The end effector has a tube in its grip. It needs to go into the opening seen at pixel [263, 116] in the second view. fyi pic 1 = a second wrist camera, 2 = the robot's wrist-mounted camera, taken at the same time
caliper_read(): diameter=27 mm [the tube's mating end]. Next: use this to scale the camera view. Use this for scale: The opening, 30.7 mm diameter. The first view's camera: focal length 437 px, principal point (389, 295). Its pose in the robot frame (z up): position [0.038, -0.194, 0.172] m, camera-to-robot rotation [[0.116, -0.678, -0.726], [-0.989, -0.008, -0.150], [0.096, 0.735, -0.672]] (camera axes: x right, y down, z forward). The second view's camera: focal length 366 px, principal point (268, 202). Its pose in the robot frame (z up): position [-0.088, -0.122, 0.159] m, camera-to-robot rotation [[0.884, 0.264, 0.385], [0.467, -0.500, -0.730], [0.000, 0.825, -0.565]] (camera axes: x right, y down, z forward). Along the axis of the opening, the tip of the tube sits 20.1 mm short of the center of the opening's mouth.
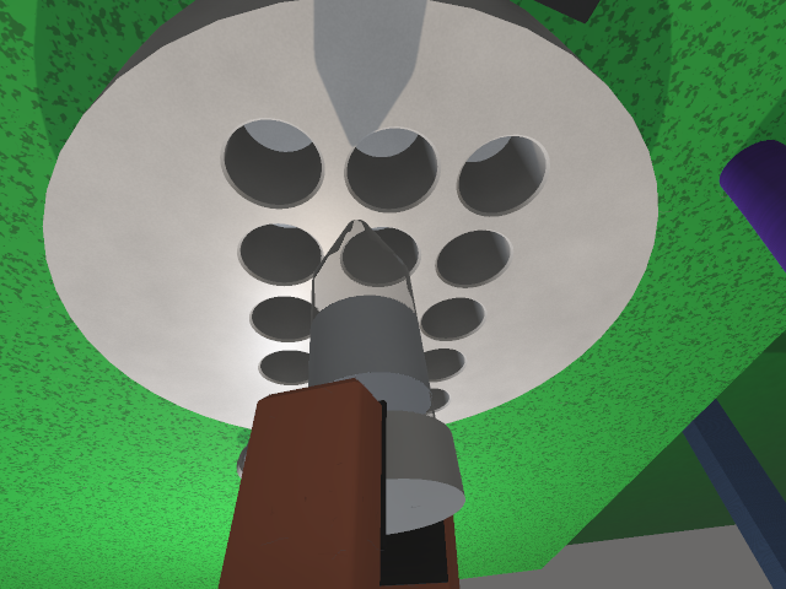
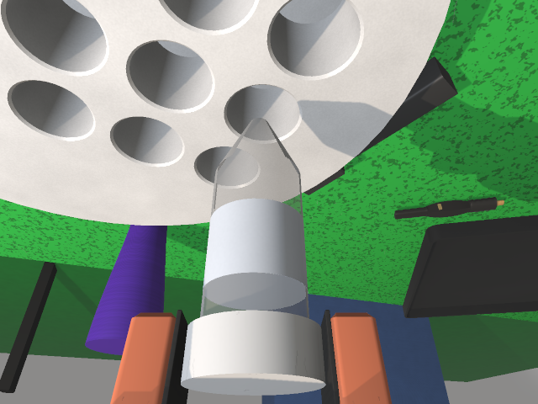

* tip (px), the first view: (357, 228)
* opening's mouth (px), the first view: (392, 173)
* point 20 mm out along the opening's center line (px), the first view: (399, 209)
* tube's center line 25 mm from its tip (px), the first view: (361, 285)
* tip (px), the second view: (259, 124)
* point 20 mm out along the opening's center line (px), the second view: (262, 152)
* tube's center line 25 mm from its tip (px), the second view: (257, 180)
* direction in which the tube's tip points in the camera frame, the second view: [0.00, -0.83, 0.57]
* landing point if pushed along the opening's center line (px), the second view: (259, 88)
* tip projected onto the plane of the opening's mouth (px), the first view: (354, 191)
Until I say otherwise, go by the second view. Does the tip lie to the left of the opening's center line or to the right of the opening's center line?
left
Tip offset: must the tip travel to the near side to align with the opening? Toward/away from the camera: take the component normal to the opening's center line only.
no
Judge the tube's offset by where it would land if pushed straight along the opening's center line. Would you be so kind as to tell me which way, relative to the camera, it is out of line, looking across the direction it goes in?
Toward the camera
